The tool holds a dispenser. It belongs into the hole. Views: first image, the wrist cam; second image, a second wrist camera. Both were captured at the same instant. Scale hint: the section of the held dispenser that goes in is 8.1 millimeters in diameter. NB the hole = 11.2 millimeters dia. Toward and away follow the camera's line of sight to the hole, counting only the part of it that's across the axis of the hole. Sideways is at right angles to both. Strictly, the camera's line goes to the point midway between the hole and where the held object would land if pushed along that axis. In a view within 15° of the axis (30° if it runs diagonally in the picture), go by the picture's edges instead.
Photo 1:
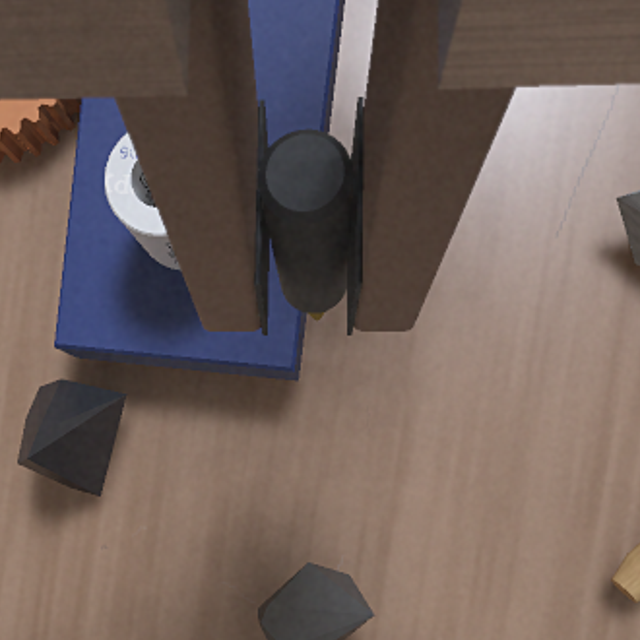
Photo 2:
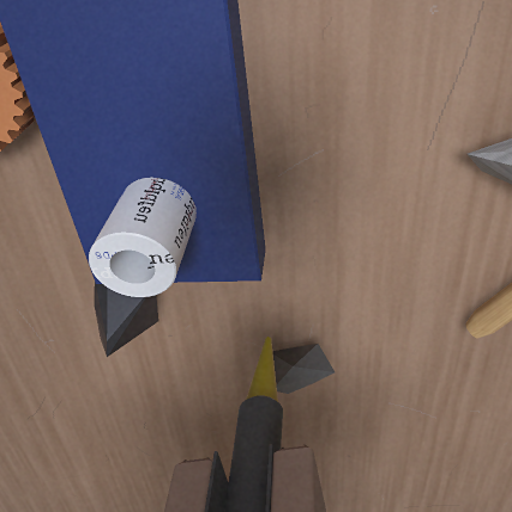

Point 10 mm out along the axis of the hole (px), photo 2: (119, 296)
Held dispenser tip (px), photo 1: (317, 316)
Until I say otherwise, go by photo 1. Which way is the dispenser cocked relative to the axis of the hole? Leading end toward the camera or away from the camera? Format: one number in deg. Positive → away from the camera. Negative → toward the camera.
-2
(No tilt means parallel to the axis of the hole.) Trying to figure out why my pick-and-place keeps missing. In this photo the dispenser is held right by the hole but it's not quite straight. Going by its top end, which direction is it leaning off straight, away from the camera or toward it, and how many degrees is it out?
Away from the camera, 2°
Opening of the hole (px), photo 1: (160, 177)
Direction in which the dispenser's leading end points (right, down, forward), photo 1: [0.12, 0.03, 0.99]
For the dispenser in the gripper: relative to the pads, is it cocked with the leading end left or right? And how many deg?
Right, 2°
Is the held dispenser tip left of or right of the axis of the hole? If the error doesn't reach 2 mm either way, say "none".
Right
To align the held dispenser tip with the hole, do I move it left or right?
Left
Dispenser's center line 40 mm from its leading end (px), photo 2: (253, 489)
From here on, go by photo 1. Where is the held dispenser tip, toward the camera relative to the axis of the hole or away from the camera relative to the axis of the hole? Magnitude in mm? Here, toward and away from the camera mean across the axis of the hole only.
Toward, 37.1 mm
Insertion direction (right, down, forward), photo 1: [0.14, -0.02, 0.99]
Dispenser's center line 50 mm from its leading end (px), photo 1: (308, 211)
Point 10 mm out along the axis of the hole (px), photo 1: (147, 156)
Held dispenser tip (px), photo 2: (268, 338)
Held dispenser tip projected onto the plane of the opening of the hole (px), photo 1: (318, 319)
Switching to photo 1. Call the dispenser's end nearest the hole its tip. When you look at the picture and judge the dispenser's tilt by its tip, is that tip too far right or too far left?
The tip is too far left.
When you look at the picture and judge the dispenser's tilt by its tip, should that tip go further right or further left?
The tip should go further right.
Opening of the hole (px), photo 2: (132, 267)
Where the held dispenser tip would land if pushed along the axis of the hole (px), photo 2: (269, 329)
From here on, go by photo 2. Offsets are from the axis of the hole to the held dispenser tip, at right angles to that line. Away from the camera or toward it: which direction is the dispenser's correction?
Toward the camera.
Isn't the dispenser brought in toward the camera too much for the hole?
No
